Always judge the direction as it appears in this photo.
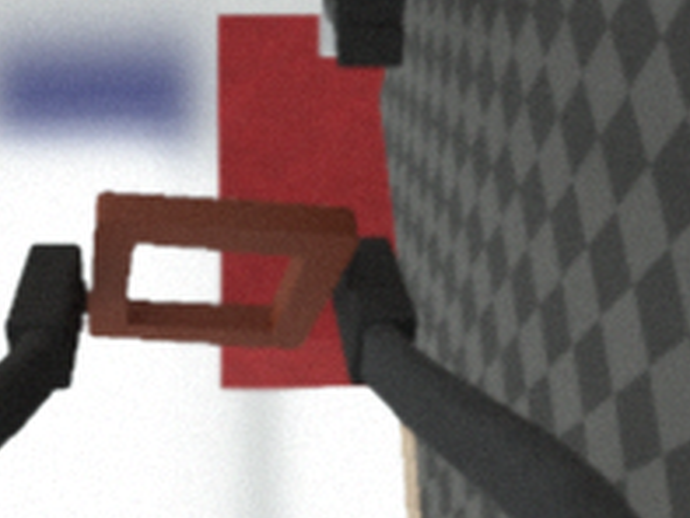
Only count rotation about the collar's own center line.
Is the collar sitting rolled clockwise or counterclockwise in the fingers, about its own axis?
Clockwise
